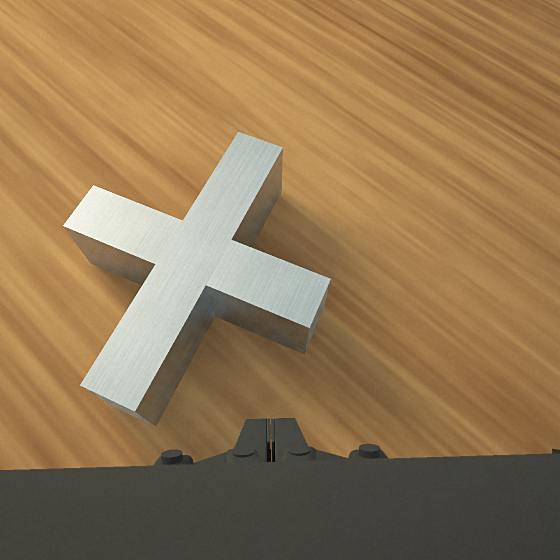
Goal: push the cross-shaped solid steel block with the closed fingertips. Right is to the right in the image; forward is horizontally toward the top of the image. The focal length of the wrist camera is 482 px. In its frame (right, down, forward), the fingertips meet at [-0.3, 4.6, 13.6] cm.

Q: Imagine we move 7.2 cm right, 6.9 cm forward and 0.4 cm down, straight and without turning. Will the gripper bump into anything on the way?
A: No

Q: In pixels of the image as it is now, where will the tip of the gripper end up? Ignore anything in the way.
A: [474, 239]
